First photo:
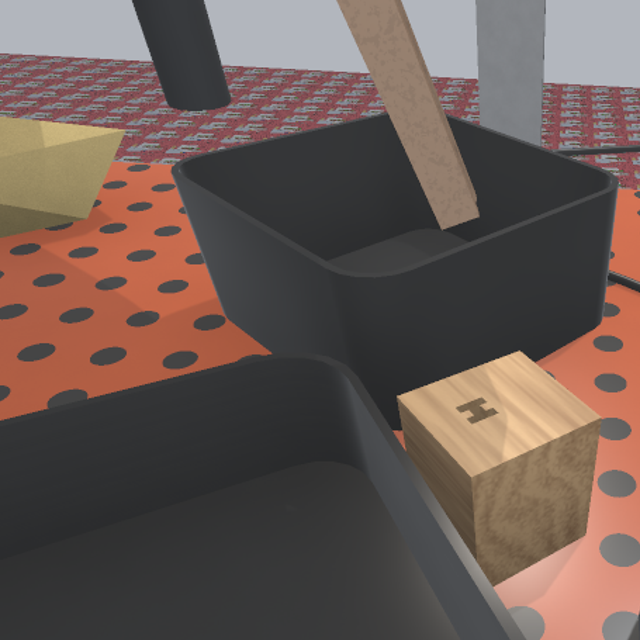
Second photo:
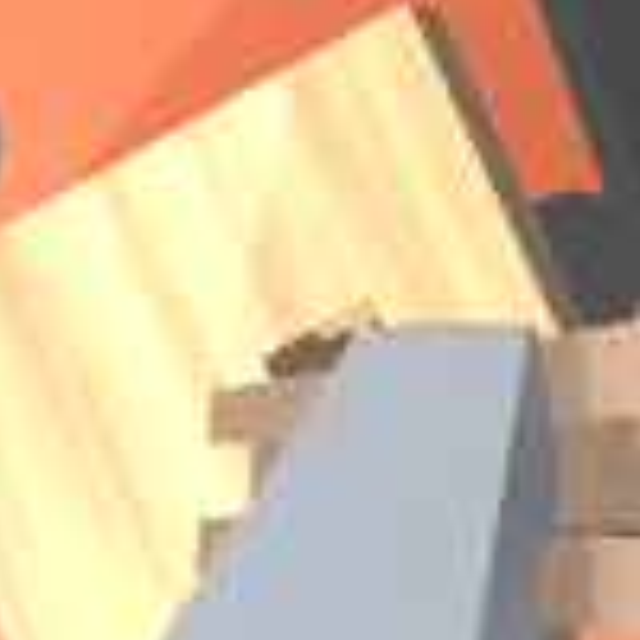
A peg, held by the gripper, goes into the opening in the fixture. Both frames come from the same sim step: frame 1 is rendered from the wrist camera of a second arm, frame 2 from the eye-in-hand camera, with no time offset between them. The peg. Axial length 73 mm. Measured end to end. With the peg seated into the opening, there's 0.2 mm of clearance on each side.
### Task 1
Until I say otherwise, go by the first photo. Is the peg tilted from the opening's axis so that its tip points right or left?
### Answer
right
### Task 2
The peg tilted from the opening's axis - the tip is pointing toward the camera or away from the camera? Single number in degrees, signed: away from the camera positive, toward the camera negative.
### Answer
9
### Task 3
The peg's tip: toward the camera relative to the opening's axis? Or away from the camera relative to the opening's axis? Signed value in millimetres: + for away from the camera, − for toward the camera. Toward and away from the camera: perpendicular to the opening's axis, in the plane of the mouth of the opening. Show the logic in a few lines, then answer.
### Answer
Tip at (459, 212), opening at (477, 410)
Gap along the axis ≈ 46.6 mm
Pushed straight in, it lands at (471, 415)
Its miss has a component of 5.4 px toward the camera
Scale that way ≈ 2.64 px/mm
Offset = 5.4 / 2.64 = 2.0 mm
Final answer: -2.0
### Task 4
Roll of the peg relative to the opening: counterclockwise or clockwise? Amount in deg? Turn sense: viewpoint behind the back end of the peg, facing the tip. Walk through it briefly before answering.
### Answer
Across its tip, its midline runs from (440, 218) to (477, 205)
Matched to the opening, that would run from (443, 223) to (474, 201)
So it's rolled about 29° clockwise
Final answer: clockwise, 29°
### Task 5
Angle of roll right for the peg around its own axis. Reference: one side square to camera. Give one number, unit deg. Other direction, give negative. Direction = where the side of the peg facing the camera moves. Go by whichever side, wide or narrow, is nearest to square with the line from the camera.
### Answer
-9
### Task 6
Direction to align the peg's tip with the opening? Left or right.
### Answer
right
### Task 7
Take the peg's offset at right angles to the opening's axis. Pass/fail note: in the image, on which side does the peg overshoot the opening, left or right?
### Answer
Left
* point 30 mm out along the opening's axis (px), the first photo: (470, 292)
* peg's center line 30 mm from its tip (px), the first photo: (378, 20)
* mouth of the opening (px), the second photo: (341, 383)
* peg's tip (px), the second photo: (283, 477)
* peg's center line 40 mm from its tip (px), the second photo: (582, 472)
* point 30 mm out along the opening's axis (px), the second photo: (289, 465)
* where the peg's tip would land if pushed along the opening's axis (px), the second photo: (365, 347)
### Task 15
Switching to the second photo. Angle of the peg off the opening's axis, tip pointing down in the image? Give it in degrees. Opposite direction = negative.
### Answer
8
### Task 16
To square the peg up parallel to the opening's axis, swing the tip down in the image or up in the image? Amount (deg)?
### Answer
up, 8°
